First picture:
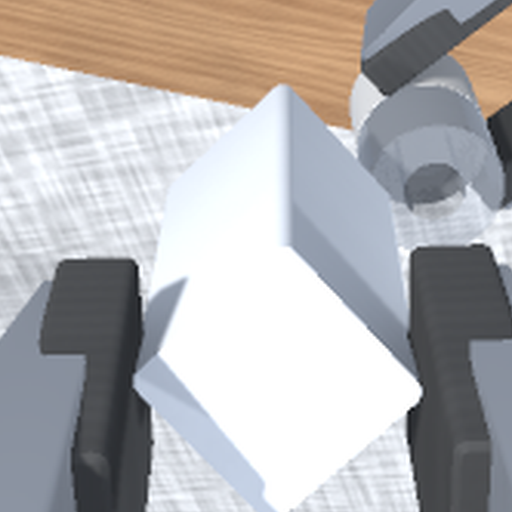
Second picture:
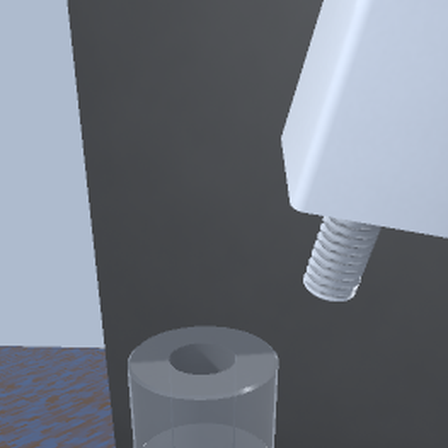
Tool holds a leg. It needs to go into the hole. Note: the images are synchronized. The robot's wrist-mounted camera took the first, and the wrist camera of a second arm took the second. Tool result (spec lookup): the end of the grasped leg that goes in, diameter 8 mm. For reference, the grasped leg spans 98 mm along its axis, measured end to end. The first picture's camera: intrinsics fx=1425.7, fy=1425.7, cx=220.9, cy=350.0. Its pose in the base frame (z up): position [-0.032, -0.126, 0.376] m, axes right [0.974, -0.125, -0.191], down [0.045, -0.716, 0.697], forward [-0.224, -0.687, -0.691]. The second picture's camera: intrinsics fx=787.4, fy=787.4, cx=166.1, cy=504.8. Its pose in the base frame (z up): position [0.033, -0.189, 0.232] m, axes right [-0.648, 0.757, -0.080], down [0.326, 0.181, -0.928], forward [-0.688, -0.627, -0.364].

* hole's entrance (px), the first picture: (434, 191)
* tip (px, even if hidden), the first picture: (278, 177)
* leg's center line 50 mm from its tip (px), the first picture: (278, 253)
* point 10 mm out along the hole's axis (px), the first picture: (442, 222)
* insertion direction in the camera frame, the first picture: [0.02, -0.52, 0.85]
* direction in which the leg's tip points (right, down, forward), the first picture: [0.04, -0.28, 0.96]
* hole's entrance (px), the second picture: (202, 358)
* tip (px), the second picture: (328, 287)
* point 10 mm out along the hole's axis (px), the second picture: (201, 287)
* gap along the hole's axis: 3.6 mm
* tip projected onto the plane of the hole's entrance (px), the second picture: (326, 310)
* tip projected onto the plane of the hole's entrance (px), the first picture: (278, 167)
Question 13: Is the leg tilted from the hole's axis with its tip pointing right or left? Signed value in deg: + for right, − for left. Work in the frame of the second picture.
-13
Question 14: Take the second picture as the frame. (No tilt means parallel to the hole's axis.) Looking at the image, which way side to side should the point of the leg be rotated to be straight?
Right
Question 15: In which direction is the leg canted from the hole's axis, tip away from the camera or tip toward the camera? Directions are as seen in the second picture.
away
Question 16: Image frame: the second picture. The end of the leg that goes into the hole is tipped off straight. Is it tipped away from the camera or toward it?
away
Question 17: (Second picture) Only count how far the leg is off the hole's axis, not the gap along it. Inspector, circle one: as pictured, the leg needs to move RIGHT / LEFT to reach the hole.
Left
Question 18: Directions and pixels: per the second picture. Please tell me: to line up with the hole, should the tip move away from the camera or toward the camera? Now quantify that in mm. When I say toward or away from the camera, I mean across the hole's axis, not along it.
toward, 15.4 mm
